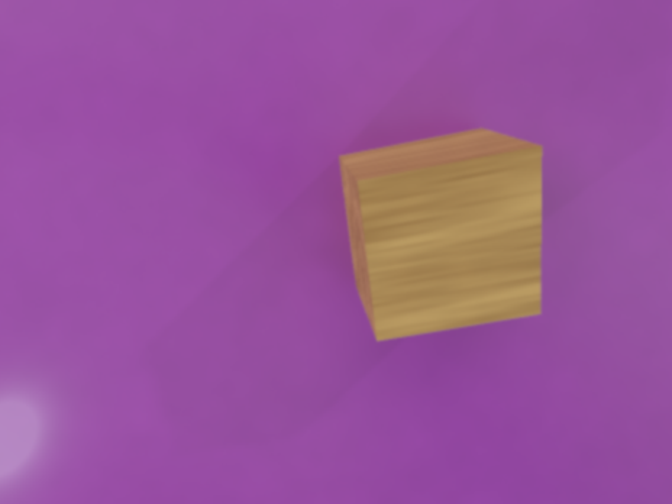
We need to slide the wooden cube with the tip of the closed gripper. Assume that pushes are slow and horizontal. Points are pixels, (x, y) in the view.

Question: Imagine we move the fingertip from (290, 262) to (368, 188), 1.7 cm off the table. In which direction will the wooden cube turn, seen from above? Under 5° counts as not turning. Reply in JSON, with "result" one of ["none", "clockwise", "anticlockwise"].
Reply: {"result": "clockwise"}
